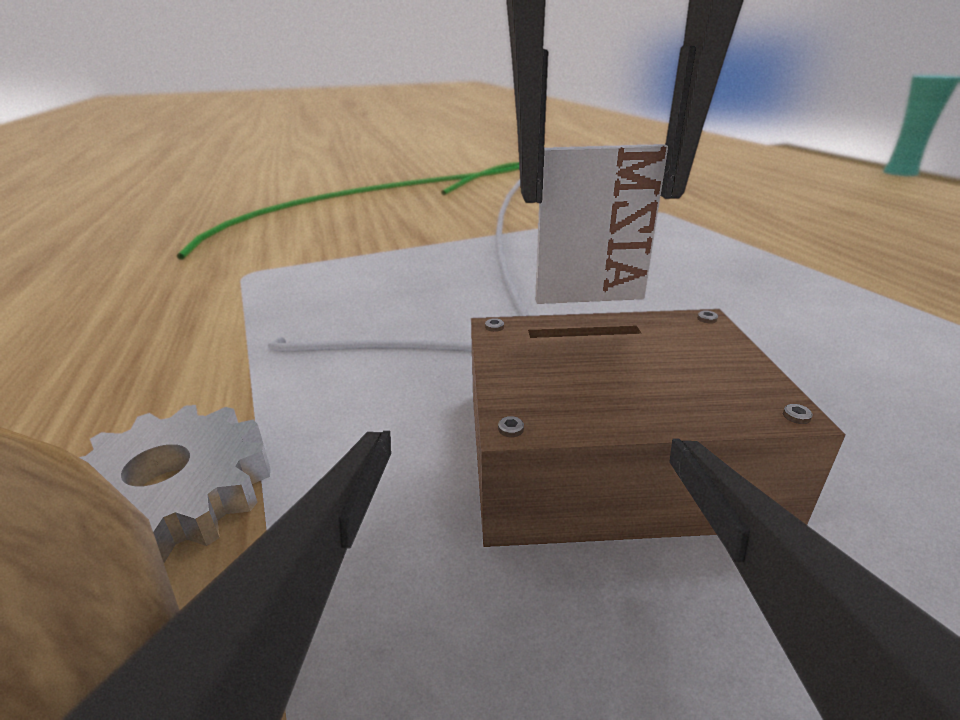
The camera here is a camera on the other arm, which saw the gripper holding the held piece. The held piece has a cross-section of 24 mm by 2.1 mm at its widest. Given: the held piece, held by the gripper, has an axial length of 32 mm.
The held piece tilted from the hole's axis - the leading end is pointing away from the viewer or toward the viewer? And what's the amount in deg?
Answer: 0.0°
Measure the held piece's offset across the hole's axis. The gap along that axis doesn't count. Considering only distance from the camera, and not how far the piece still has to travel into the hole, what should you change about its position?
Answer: Move it farther from the camera
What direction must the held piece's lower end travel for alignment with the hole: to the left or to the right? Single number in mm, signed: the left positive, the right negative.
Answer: 0.5
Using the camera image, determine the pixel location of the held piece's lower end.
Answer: [589, 300]
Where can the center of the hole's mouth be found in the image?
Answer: [584, 331]
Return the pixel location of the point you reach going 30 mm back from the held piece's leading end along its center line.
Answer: [603, 157]
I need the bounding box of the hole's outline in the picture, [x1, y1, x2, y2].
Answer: [527, 325, 642, 338]
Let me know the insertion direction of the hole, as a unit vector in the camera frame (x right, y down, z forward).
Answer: [0.02, 0.86, 0.52]
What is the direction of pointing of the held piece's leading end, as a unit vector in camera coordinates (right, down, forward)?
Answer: [0.02, 0.86, 0.52]
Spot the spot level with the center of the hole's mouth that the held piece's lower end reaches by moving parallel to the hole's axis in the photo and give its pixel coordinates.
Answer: [586, 335]
